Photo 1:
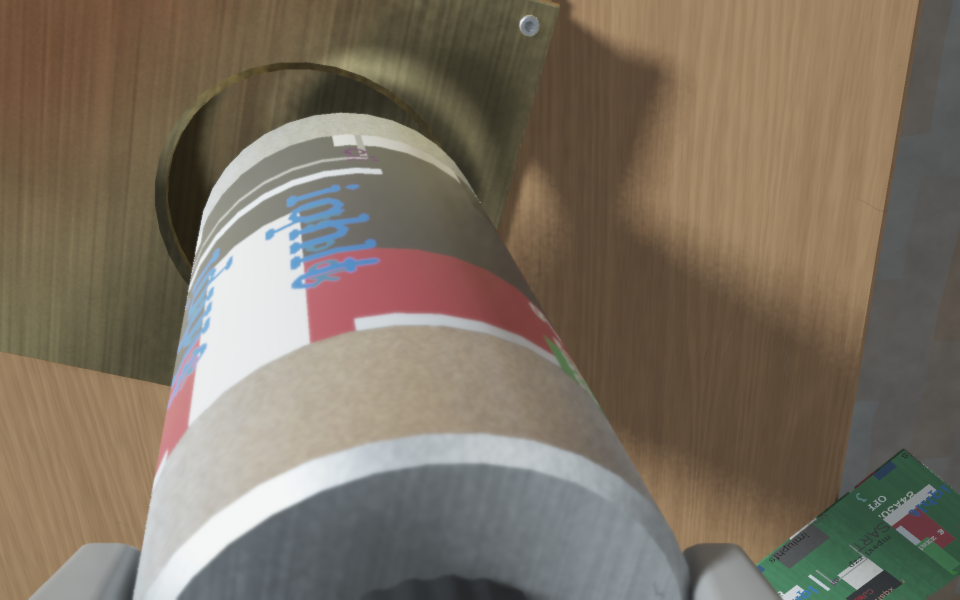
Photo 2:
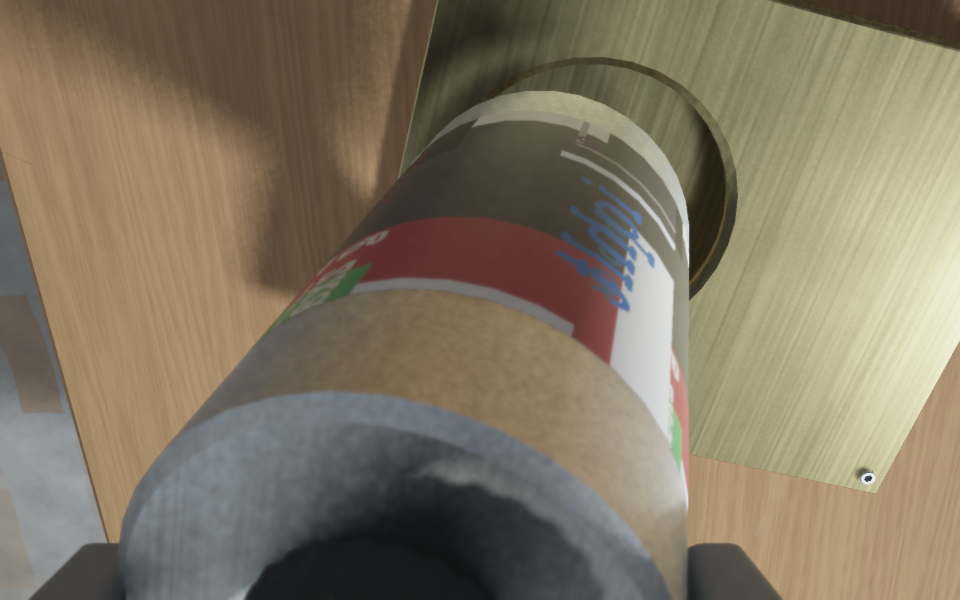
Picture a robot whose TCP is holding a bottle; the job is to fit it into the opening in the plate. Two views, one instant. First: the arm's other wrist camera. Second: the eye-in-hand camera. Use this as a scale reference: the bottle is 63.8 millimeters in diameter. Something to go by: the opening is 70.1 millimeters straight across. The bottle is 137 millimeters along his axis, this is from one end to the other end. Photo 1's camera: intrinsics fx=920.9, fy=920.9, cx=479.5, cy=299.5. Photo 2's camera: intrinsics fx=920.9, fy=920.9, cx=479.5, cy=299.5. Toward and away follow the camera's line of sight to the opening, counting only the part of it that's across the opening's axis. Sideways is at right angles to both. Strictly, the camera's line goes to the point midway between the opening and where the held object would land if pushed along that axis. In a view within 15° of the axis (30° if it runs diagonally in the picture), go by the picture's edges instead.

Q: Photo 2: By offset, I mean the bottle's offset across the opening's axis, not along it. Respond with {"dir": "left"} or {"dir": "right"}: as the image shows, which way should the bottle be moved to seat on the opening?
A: {"dir": "right"}

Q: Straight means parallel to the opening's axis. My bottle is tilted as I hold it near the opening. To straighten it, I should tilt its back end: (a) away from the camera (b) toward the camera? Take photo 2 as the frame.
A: a

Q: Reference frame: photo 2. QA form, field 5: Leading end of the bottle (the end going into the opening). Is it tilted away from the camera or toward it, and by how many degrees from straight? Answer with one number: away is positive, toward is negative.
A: 3°

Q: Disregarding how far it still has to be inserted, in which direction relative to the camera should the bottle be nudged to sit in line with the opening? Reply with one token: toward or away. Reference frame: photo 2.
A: away

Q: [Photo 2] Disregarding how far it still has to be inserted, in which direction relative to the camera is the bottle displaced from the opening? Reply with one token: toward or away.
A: toward

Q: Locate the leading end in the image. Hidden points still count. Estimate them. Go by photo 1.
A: x=344, y=248

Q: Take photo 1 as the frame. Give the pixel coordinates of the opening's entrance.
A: x=308, y=216

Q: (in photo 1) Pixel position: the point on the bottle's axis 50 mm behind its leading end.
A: x=364, y=355

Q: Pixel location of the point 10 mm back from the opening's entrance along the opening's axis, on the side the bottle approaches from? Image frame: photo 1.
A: x=301, y=231

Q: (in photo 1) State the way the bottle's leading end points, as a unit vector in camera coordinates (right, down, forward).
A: [-0.20, -0.44, 0.88]

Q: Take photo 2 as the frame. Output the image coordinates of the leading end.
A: x=544, y=229

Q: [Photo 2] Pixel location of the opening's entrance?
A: x=583, y=211

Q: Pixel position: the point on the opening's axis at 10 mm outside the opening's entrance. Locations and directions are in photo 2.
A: x=588, y=227

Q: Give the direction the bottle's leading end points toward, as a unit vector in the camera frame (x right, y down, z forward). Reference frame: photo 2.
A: [0.20, -0.44, 0.88]

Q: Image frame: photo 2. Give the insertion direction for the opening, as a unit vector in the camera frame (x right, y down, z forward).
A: [0.00, -0.44, 0.90]

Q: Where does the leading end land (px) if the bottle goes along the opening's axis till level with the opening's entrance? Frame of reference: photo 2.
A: x=540, y=204

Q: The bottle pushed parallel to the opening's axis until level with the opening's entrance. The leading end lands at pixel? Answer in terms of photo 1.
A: x=353, y=223
